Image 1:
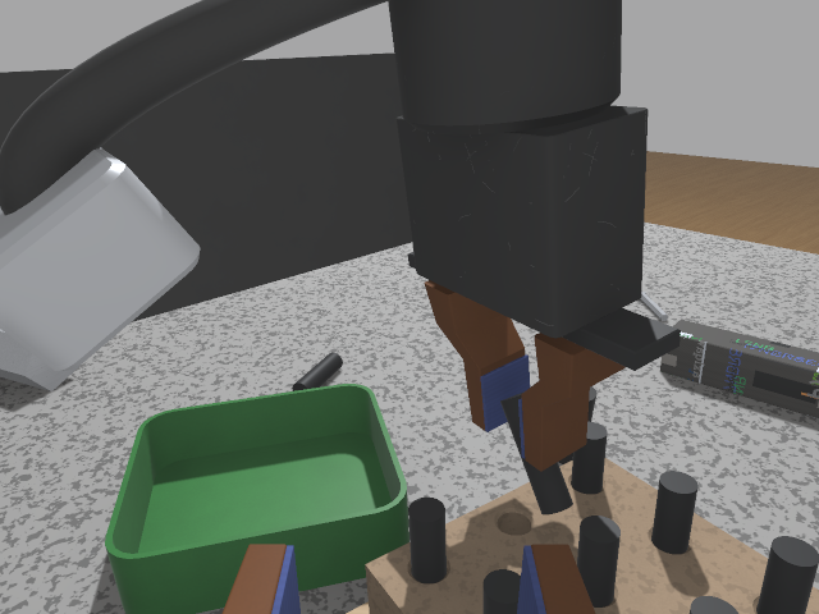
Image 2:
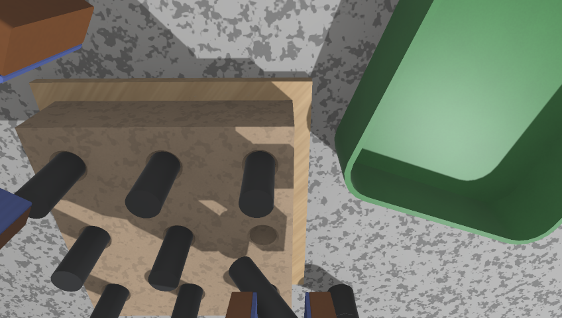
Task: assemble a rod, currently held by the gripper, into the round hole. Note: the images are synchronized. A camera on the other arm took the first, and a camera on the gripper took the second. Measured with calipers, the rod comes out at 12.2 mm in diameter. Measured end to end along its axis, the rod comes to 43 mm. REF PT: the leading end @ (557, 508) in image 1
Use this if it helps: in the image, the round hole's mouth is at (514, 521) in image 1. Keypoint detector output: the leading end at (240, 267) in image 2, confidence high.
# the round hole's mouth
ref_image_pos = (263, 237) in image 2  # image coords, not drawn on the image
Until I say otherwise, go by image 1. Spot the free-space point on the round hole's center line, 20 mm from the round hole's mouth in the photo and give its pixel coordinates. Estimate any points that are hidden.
(515, 477)

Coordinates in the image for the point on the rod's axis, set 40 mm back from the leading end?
(518, 403)

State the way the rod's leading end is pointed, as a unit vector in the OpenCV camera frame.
[0.33, 0.93, -0.14]

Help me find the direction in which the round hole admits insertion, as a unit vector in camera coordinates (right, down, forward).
[0.04, 0.93, 0.38]

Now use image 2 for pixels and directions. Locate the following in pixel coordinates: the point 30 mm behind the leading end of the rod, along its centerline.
(276, 316)

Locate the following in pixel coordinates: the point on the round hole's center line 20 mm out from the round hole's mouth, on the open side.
(260, 271)

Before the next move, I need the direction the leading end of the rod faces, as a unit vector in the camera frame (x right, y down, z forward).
[-0.57, -0.43, 0.70]

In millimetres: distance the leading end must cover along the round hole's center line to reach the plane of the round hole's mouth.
8 mm

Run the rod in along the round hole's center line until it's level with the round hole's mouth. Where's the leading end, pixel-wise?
(242, 254)

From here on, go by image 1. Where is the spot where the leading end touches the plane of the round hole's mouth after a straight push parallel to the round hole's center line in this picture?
(556, 524)

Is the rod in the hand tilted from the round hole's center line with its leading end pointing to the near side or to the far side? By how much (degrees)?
Near side, 26.3 deg

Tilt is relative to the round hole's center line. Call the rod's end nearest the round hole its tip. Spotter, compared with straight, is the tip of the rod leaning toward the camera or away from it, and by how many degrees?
Toward the camera, 26.3°

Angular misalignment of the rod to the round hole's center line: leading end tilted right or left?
Right

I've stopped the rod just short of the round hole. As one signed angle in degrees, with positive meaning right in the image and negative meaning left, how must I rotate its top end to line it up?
23.1°

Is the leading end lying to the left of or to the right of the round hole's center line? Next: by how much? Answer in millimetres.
Right, 15 mm

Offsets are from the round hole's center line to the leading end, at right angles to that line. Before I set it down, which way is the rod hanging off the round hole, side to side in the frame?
Right
